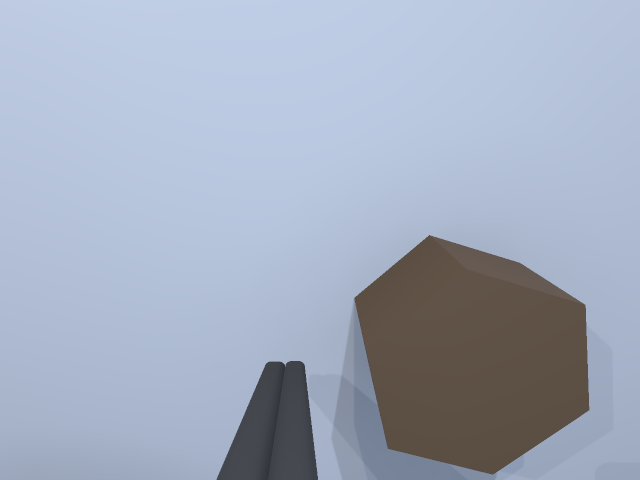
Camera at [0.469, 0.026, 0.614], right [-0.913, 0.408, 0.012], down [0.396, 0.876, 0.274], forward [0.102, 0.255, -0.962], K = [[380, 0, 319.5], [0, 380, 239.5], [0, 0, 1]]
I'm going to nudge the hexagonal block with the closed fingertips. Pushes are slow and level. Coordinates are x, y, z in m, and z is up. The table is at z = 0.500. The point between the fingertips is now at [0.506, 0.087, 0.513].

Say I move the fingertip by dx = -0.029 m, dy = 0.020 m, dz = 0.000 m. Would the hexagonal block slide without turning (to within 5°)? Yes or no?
No

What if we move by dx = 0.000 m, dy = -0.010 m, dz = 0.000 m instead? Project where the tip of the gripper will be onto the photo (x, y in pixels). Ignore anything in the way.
[270, 344]
